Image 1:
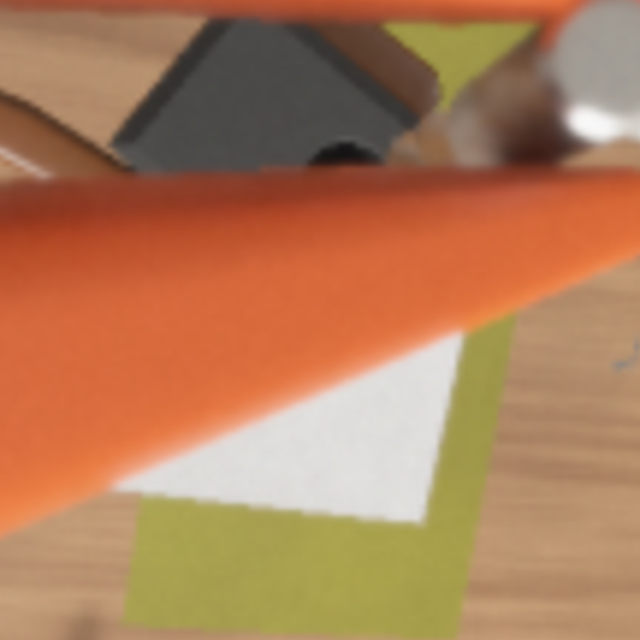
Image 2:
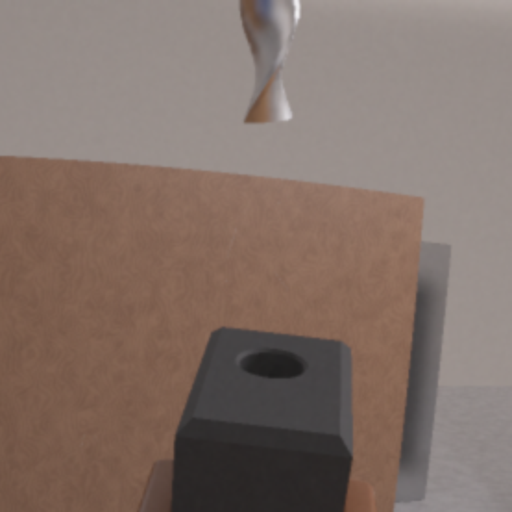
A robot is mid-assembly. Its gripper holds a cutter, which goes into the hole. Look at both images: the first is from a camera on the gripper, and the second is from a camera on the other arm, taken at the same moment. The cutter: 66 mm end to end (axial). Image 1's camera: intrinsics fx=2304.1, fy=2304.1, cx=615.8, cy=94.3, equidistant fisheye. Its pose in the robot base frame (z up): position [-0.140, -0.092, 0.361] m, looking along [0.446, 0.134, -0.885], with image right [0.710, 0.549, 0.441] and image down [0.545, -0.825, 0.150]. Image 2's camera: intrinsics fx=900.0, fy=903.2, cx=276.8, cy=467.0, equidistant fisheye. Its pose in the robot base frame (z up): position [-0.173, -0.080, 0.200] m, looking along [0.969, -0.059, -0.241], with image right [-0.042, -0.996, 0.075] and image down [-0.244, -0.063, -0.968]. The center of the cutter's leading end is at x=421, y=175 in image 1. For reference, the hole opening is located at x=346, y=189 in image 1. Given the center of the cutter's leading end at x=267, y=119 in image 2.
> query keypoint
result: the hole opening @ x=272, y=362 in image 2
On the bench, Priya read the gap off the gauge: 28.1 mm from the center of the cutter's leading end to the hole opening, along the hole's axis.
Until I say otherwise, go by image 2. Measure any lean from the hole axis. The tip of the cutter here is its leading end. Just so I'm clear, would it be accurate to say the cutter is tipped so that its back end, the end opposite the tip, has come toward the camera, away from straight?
Yes

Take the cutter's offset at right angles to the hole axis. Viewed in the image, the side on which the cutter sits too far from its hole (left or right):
Left

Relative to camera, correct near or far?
Near

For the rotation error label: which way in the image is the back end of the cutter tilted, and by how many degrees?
Left, 4.8°

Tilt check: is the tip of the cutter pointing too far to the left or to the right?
right
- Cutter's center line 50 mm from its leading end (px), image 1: x=545, y=101
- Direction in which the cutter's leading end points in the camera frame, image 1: [-0.20, 0.11, 0.97]
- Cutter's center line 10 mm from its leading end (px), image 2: x=268, y=28
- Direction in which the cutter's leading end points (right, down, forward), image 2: [-0.01, 0.82, 0.57]
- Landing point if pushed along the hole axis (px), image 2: x=244, y=357
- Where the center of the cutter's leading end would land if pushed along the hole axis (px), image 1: x=378, y=164

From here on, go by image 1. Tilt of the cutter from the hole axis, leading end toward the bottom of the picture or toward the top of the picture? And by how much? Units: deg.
Down, 6.2°

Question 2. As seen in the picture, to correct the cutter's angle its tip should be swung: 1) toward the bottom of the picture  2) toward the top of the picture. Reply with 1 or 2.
2
